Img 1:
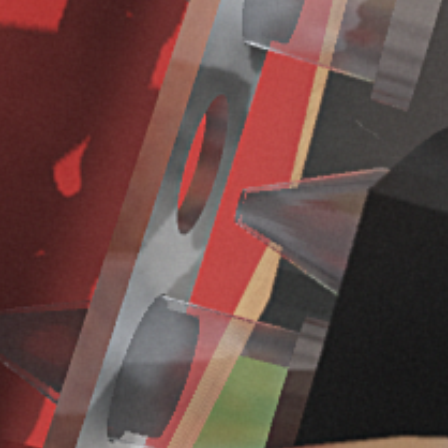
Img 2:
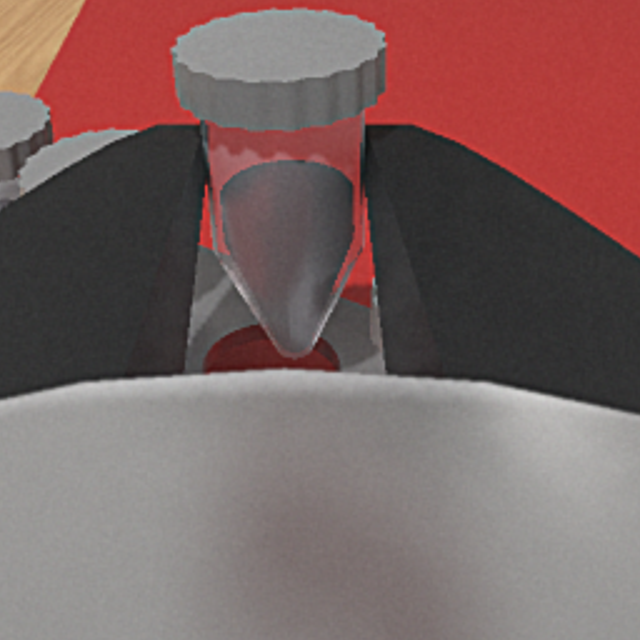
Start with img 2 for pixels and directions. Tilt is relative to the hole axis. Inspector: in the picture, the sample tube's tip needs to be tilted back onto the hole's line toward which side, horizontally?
Left
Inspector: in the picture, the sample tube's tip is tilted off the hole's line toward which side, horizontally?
Right
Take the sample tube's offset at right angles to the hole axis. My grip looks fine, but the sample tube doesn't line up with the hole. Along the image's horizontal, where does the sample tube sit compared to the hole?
To the right of it.
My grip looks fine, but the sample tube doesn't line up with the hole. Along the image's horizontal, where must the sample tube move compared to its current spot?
To the left of it.
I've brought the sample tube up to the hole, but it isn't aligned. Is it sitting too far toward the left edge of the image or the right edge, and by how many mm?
The right edge, 3.9 mm
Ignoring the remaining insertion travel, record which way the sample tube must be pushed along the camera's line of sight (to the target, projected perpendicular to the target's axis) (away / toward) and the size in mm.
Away, 2.9 mm
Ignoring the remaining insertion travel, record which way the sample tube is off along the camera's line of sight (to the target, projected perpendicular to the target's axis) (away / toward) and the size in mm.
Toward, 2.9 mm
